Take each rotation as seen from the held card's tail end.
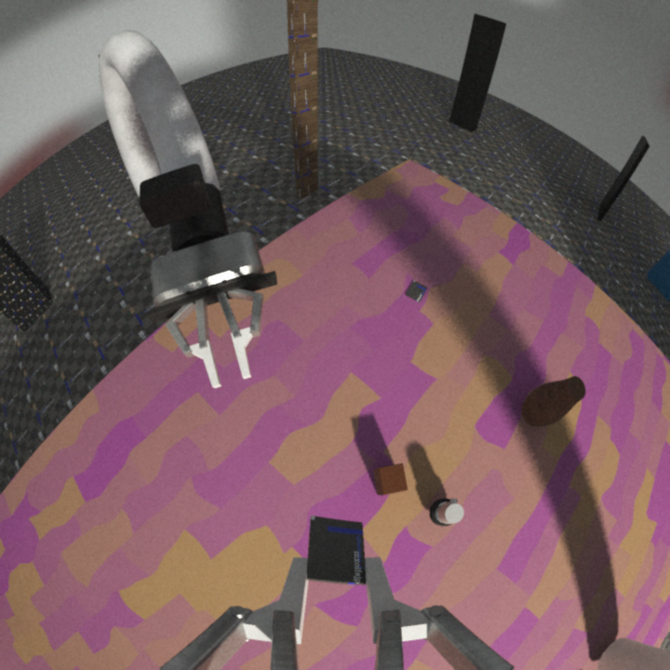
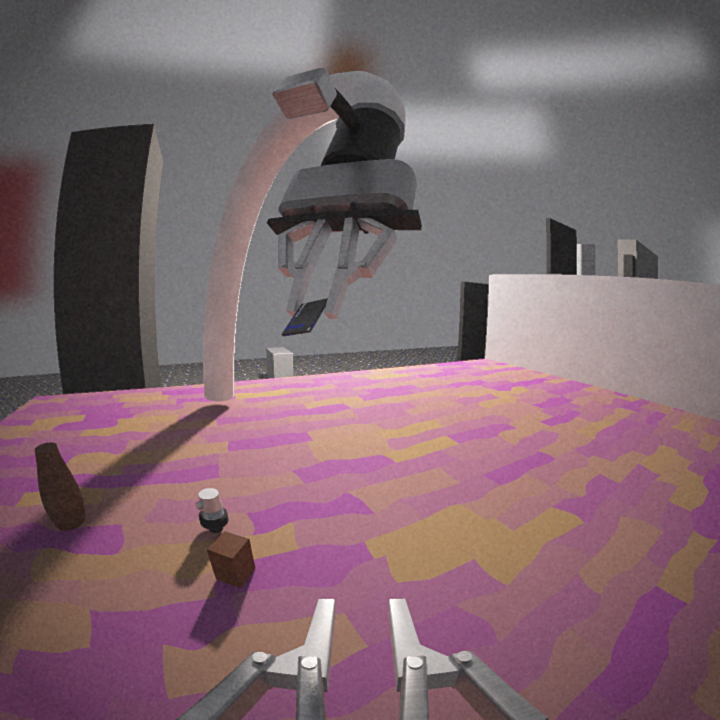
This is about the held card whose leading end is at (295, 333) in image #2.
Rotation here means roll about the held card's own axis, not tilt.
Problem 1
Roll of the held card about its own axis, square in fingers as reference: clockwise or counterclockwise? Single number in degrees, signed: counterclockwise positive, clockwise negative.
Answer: -15
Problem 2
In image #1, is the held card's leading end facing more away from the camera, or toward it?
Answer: away
